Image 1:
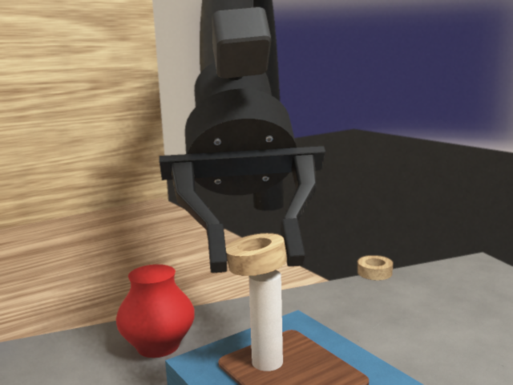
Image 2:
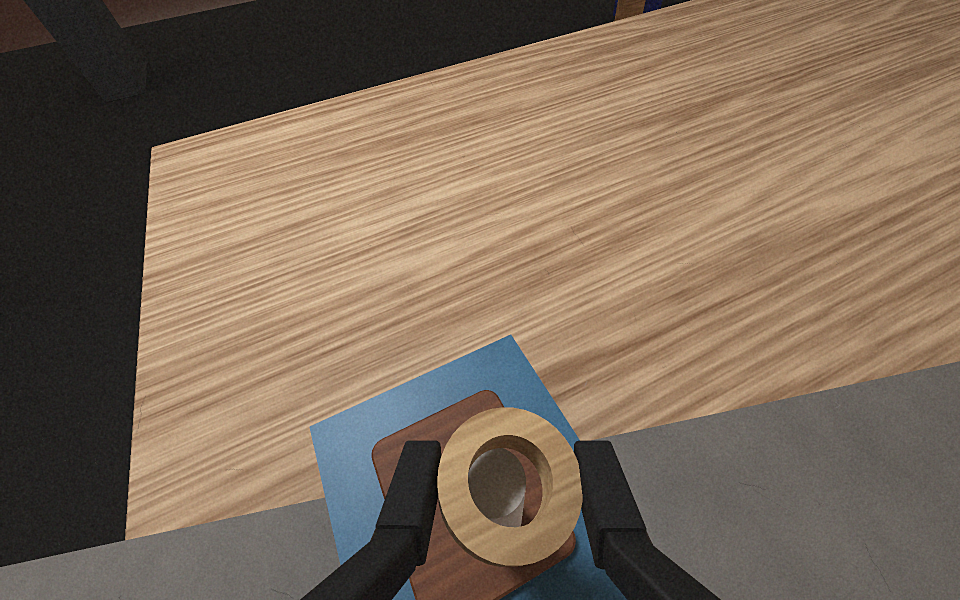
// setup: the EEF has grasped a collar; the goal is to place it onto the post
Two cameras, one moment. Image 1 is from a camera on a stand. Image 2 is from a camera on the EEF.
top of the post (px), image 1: (264, 274)
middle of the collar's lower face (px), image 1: (258, 263)
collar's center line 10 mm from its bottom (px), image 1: (255, 248)
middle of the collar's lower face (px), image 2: (504, 487)
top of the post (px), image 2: (492, 480)
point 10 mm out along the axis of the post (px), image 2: (490, 471)
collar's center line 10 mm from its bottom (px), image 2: (509, 480)
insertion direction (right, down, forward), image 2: [0.06, 0.61, 0.79]
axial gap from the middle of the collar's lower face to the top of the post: 6.1 mm
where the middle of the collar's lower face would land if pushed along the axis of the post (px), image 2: (504, 493)
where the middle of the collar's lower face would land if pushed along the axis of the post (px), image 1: (258, 273)

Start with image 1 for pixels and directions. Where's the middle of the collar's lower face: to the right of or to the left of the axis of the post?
left

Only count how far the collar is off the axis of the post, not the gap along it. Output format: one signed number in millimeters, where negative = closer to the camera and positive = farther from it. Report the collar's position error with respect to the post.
2.8

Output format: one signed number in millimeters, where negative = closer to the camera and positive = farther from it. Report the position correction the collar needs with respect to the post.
-2.8

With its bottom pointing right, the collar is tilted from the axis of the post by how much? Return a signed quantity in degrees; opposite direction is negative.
8

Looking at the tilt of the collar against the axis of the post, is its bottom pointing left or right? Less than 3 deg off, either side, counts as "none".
right
